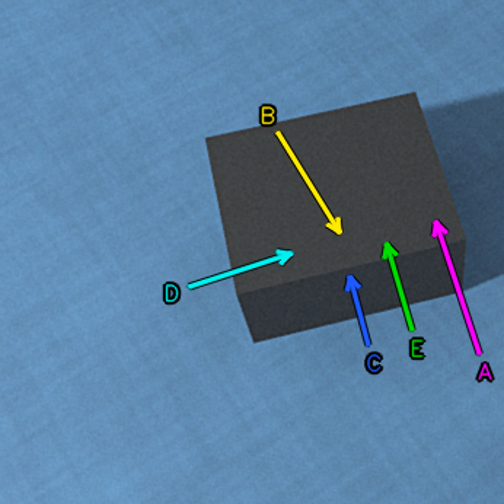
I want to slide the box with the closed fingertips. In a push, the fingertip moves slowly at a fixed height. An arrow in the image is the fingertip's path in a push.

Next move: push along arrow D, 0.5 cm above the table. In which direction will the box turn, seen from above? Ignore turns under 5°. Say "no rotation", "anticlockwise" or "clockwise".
no rotation
